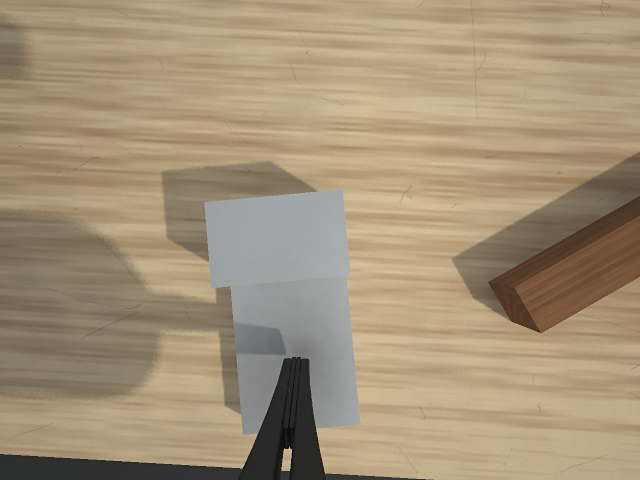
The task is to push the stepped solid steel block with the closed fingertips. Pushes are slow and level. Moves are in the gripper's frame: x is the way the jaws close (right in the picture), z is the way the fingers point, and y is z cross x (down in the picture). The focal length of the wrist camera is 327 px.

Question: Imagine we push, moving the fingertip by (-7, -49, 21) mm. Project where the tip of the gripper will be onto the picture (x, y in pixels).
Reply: (283, 236)

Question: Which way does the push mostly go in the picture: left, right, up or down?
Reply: up

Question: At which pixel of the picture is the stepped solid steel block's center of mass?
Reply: (288, 287)

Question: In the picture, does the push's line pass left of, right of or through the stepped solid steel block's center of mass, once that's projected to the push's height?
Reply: Through it

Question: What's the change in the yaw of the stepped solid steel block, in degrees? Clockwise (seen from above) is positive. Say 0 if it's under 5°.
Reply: 0
